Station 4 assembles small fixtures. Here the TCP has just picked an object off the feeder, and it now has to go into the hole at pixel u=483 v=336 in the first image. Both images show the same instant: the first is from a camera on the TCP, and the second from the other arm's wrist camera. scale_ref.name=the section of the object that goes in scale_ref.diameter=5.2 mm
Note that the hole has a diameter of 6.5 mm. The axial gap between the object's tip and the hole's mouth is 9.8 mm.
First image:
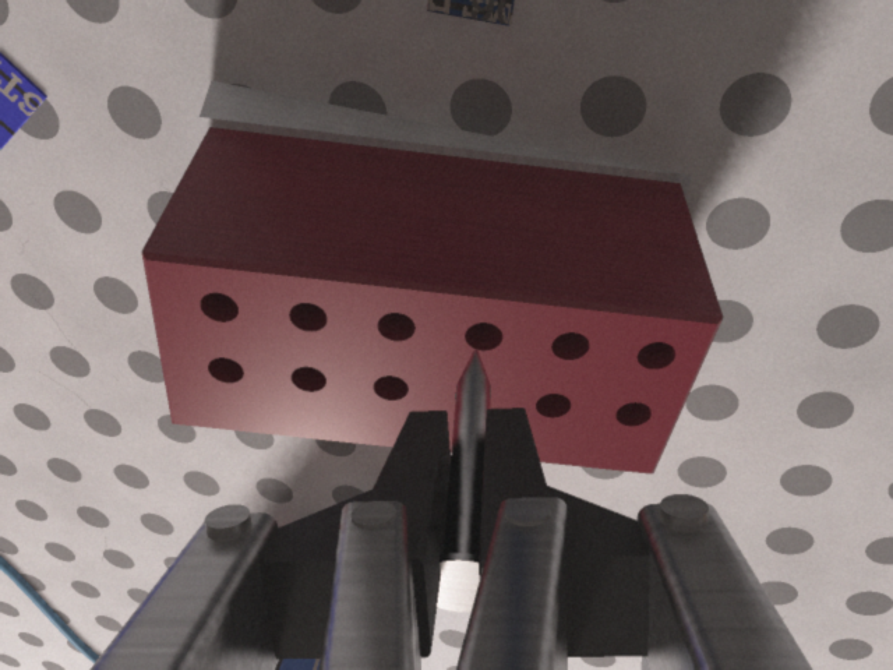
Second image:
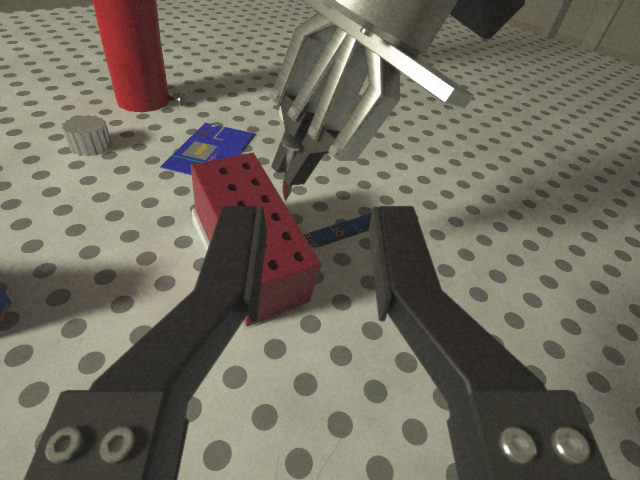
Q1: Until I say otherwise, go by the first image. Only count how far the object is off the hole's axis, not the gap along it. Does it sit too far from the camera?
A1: No.

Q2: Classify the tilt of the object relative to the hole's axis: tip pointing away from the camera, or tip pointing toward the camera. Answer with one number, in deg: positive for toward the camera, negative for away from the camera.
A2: 0

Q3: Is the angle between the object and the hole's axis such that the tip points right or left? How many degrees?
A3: Right, 1 degree

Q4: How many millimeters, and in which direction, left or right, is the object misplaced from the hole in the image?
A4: 1 mm, left

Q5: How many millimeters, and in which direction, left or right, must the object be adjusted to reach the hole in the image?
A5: 1 mm, right
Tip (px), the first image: (475, 351)
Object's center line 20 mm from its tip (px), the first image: (470, 450)
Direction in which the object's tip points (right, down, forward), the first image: [0.07, -0.67, 0.74]
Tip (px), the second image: (285, 200)
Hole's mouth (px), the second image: (276, 216)
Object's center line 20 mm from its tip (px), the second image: (289, 173)
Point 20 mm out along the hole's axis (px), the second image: (279, 192)
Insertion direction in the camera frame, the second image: [-0.17, 0.62, 0.77]
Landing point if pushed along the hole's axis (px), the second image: (283, 211)
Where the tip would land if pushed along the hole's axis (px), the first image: (476, 311)

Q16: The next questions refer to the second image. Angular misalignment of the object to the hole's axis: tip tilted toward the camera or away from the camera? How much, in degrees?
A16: Toward, 1 degree
